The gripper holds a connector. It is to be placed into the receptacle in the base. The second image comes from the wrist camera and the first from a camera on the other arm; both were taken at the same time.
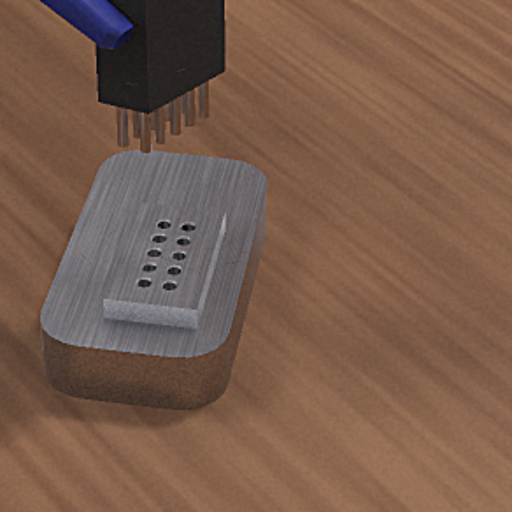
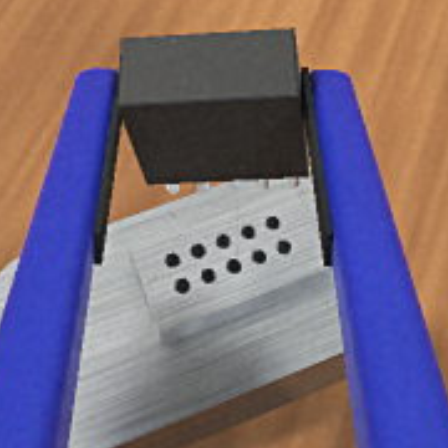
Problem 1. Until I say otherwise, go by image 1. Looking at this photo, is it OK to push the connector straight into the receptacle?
Not yet. Tilt the connector's top 10 degrees towards the camera, pivoting on its leading end. Twist it 22 degrees counterclockwise, as seen from its top. Then guide it straight in.
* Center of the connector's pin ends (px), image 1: (164, 130)
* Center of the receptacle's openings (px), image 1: (166, 253)
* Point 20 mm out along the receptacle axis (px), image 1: (165, 170)
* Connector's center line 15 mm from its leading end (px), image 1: (162, 54)
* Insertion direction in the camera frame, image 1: [-0.05, 0.74, 0.67]
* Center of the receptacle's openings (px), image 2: (228, 252)
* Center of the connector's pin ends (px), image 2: (233, 171)
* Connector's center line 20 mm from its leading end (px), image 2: (219, 117)
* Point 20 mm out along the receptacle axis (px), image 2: (232, 196)
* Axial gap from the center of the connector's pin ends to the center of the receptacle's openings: 28.8 mm
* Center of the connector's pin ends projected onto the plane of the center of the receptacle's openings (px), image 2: (227, 253)
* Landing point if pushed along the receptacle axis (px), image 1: (166, 253)
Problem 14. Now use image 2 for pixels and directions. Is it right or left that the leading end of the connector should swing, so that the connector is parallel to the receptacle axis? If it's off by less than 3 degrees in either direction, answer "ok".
Left
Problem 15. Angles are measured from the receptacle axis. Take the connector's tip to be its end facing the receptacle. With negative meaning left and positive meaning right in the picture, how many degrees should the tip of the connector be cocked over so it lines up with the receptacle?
-8°
